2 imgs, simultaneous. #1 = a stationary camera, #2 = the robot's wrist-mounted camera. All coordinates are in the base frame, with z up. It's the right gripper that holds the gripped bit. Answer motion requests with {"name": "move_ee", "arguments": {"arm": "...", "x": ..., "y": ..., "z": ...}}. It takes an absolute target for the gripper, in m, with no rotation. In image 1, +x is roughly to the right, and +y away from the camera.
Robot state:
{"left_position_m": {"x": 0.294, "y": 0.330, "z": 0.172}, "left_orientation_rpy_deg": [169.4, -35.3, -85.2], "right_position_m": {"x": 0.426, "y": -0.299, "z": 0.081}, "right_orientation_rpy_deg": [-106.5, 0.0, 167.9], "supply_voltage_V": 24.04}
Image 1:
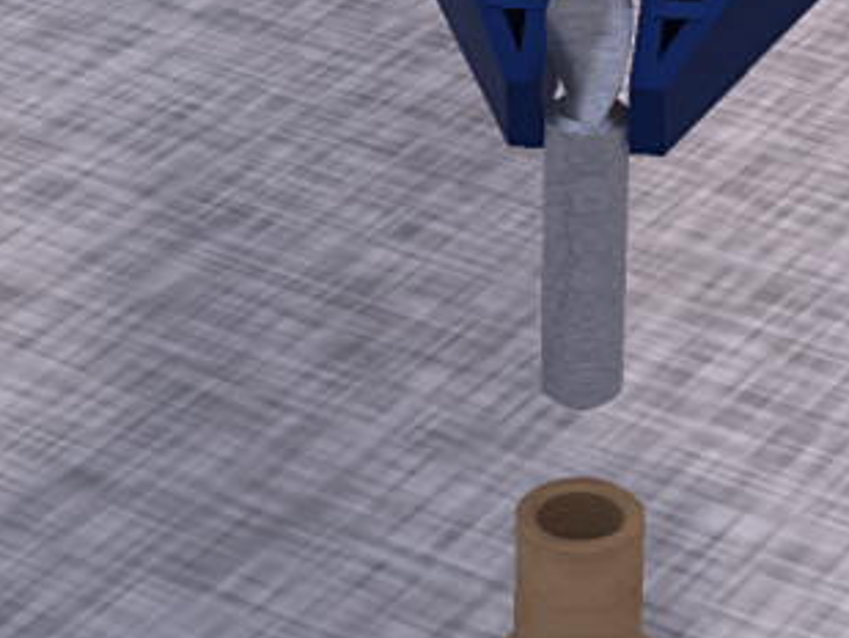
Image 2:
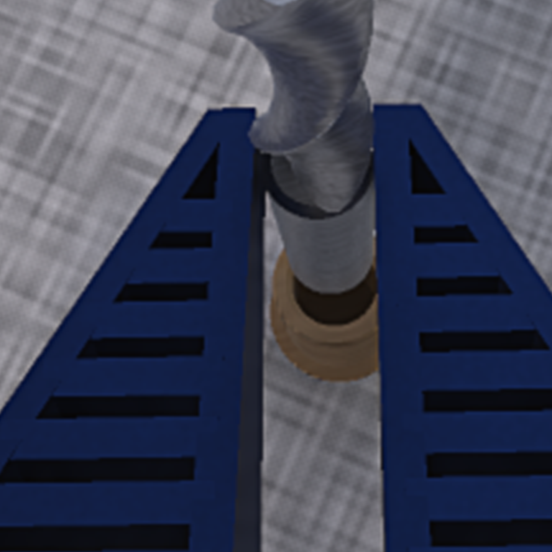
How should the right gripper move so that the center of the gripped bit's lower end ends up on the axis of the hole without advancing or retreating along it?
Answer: {"name": "move_ee", "arguments": {"arm": "right", "x": 0.426, "y": -0.299, "z": 0.081}}
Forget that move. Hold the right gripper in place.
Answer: {"name": "move_ee", "arguments": {"arm": "right", "x": 0.426, "y": -0.299, "z": 0.081}}
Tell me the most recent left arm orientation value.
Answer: [169.4, -35.3, -85.2]
